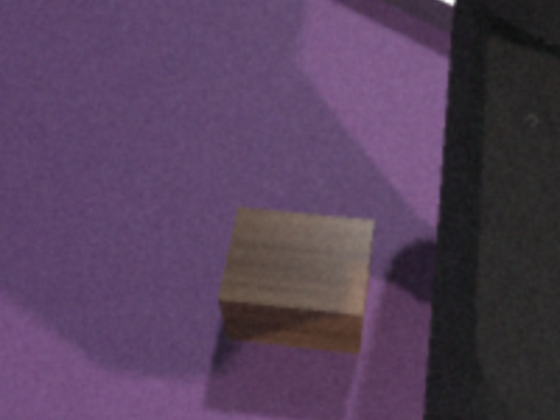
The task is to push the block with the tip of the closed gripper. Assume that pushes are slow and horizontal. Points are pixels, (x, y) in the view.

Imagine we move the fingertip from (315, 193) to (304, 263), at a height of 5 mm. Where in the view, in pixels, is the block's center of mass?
(299, 281)

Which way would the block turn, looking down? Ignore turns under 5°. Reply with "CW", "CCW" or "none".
none
